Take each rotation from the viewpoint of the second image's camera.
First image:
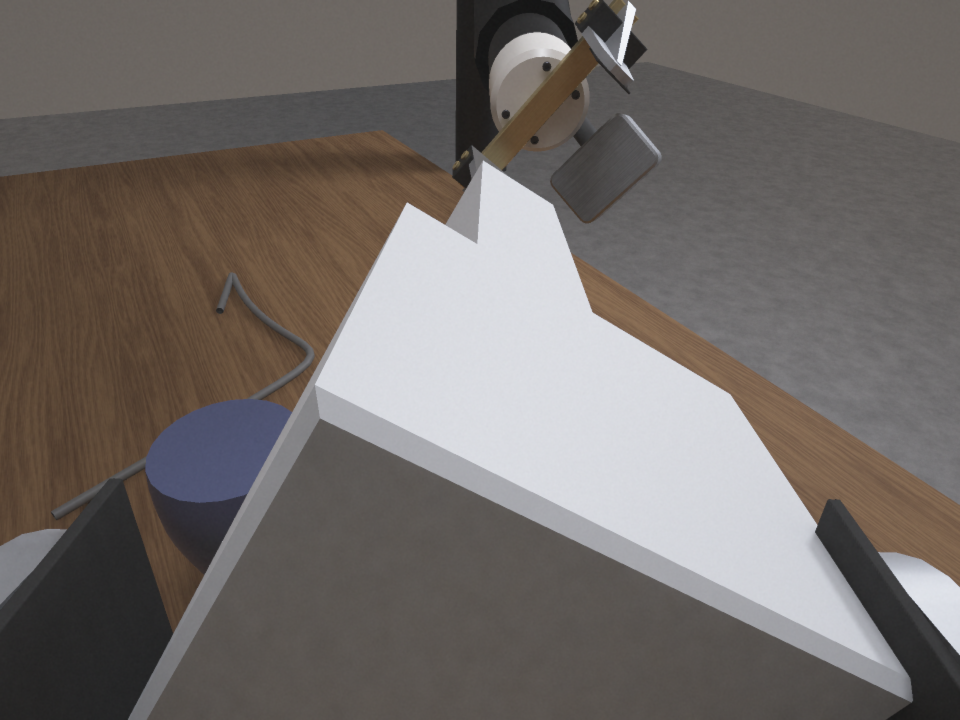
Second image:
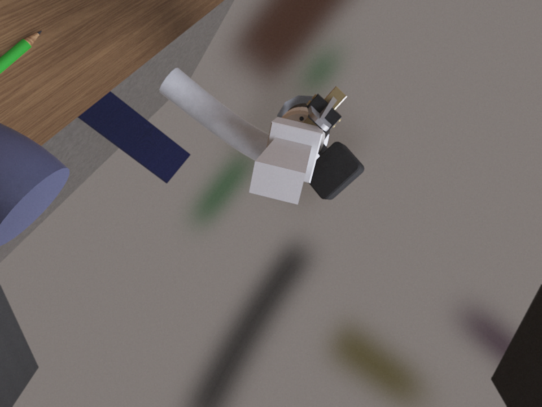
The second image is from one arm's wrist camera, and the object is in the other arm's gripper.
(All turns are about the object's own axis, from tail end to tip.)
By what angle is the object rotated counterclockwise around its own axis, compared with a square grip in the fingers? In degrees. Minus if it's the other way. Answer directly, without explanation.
29.6
